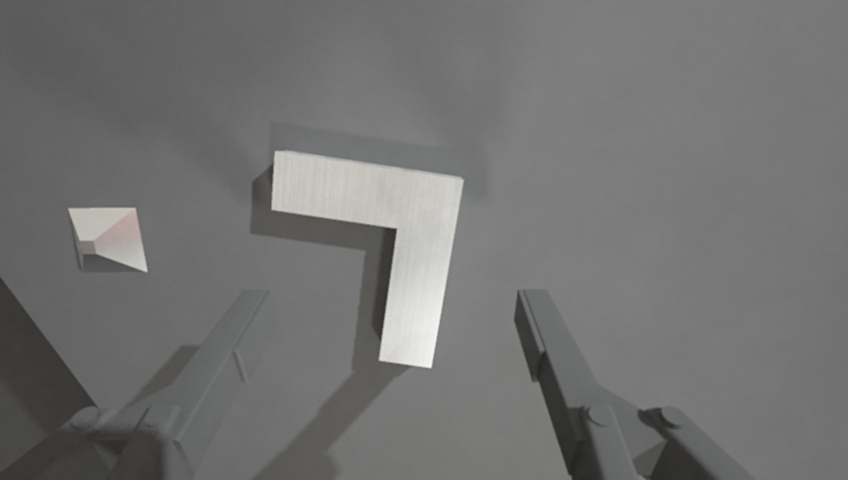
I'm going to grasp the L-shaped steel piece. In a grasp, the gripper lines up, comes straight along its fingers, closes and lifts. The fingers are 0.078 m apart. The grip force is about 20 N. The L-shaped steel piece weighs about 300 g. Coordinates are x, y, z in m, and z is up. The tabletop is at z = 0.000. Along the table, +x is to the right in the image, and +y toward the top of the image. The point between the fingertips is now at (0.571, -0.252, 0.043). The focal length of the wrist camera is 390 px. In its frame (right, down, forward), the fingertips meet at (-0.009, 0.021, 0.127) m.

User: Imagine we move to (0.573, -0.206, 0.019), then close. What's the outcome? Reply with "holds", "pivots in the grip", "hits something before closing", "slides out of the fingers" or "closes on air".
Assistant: closes on air

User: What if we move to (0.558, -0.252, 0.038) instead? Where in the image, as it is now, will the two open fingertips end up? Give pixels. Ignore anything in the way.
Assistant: (244, 299) and (474, 298)

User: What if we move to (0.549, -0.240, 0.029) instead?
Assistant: (226, 257) and (445, 256)

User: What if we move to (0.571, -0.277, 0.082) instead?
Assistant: (226, 463) and (545, 463)
